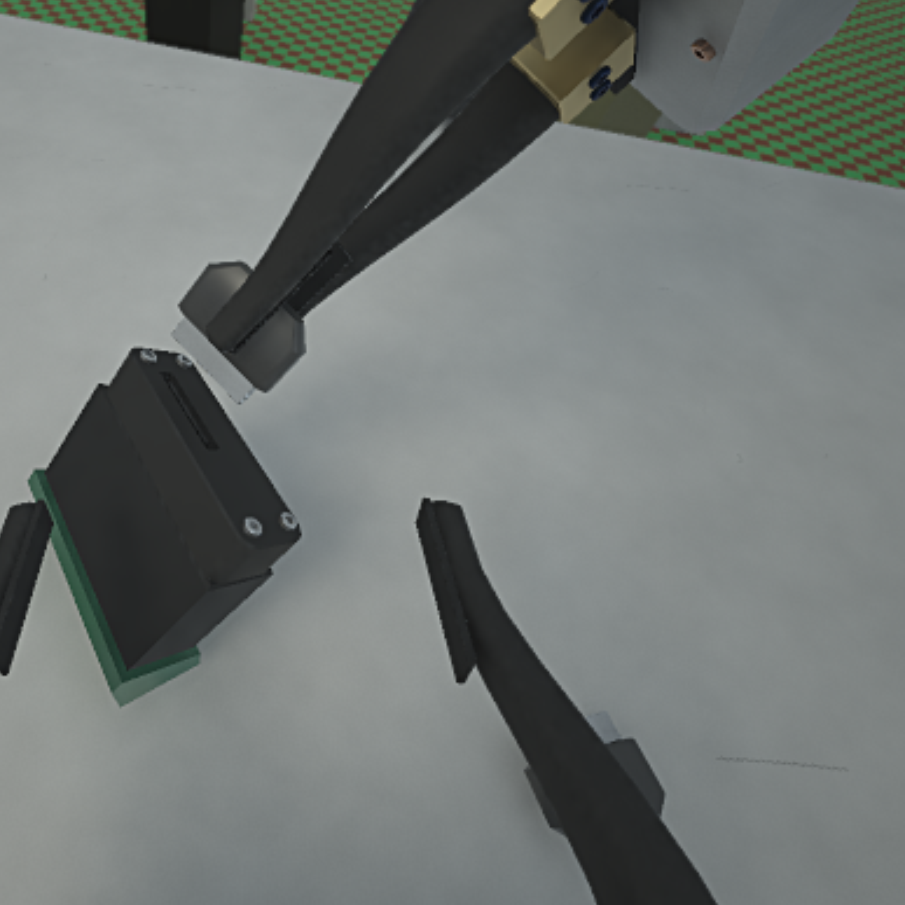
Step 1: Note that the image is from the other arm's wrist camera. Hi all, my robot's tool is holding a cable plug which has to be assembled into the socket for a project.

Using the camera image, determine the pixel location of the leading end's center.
[207, 368]
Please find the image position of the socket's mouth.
[189, 409]
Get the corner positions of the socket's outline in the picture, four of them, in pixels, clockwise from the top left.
[159, 371], [172, 373], [220, 450], [207, 450]
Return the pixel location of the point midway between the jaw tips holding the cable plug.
[236, 342]
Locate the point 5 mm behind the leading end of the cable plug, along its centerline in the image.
[217, 356]
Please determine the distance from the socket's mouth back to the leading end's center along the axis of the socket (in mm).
6.5 mm
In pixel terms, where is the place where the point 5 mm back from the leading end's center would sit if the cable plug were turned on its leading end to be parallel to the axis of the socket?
[216, 356]
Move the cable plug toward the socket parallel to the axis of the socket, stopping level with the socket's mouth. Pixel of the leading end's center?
[196, 383]
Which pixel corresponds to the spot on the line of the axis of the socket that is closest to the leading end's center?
[200, 393]
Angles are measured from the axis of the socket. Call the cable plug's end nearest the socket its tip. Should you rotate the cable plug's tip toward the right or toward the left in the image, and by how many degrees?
Toward the right, 3°
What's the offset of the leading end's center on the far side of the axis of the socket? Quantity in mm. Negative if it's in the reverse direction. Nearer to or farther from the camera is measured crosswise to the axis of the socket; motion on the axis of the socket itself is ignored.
15.2
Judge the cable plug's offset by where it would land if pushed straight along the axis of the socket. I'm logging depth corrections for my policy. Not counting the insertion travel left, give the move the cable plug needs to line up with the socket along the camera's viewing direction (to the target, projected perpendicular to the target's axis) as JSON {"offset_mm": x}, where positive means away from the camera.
{"offset_mm": -15.2}
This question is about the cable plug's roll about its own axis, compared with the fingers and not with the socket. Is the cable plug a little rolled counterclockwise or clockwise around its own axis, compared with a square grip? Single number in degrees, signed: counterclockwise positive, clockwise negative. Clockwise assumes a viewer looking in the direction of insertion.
10
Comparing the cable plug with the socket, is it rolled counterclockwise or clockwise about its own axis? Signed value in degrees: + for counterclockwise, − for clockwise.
23
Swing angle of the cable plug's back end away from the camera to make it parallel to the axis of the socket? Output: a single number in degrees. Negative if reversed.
-2
